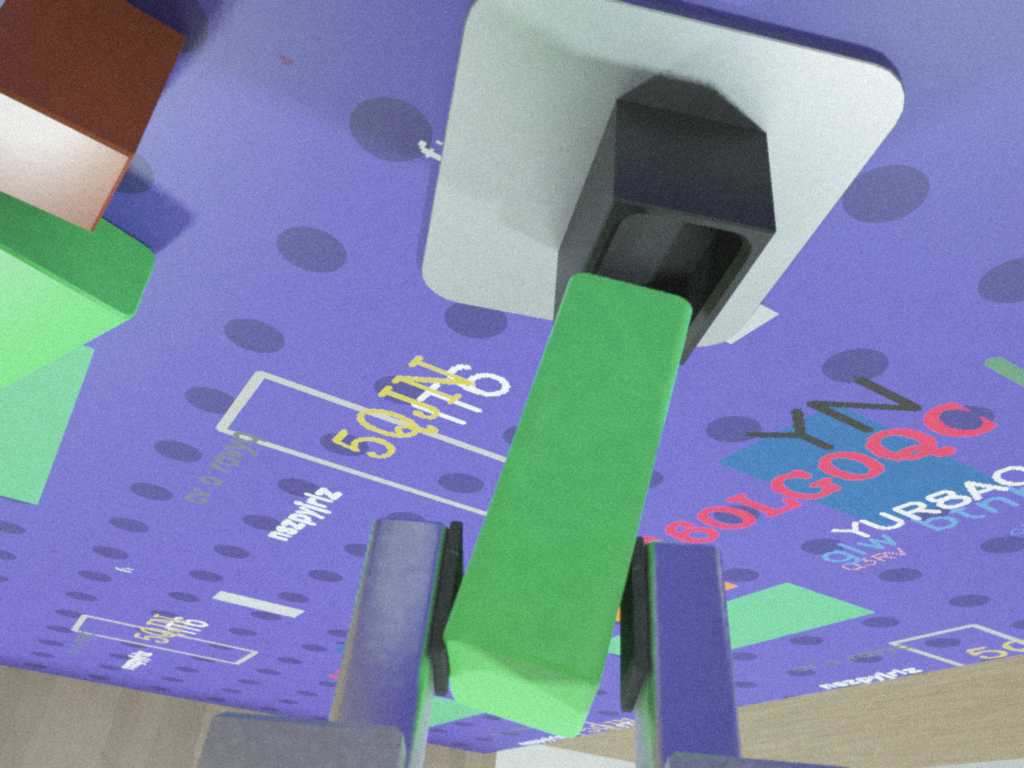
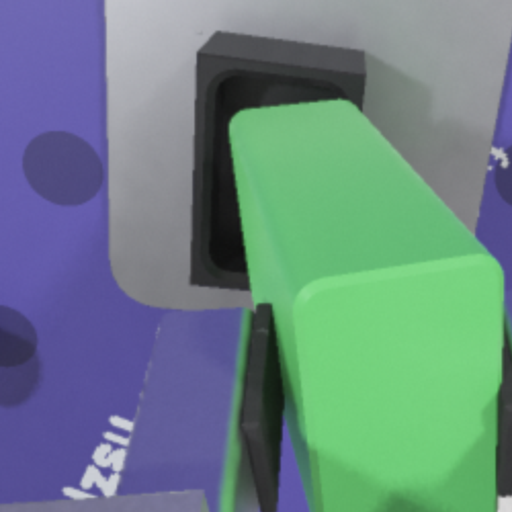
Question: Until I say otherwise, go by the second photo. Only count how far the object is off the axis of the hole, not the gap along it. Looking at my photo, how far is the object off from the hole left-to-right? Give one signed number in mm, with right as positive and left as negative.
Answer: +6 mm
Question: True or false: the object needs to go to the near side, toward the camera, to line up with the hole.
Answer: False
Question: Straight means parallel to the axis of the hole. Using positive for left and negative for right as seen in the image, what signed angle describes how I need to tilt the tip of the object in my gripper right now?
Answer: -12.4°
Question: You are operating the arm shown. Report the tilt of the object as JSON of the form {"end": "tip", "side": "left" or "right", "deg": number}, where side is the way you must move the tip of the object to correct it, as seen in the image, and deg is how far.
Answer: {"end": "tip", "side": "right", "deg": 12.4}
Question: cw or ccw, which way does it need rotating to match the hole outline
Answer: cw
